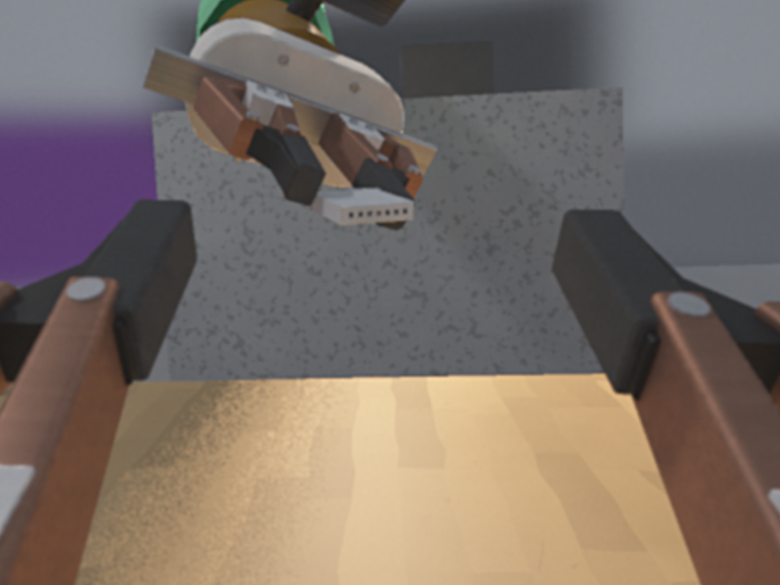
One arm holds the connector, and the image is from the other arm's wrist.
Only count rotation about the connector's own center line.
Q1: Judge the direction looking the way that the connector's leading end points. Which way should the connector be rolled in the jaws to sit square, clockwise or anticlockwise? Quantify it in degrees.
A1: Anticlockwise, 18°
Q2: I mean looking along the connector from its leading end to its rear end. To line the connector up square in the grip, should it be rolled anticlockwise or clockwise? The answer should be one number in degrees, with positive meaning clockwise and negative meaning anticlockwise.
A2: 18
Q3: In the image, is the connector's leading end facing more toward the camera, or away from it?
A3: Toward
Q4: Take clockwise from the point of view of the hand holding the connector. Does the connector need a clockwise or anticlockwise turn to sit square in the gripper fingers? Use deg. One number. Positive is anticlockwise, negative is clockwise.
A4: 18
